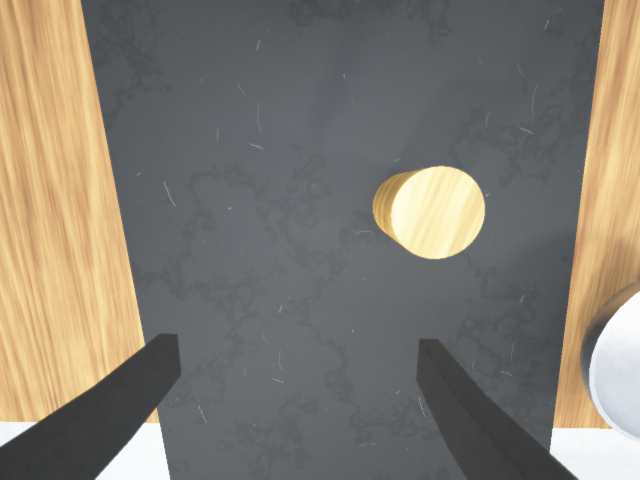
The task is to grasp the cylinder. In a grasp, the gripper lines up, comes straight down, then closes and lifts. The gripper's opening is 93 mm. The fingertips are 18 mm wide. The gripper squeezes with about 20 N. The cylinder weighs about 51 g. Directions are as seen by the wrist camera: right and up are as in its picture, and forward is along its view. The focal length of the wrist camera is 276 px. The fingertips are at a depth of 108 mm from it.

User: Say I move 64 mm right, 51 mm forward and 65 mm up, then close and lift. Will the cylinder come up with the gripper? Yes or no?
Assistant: Yes
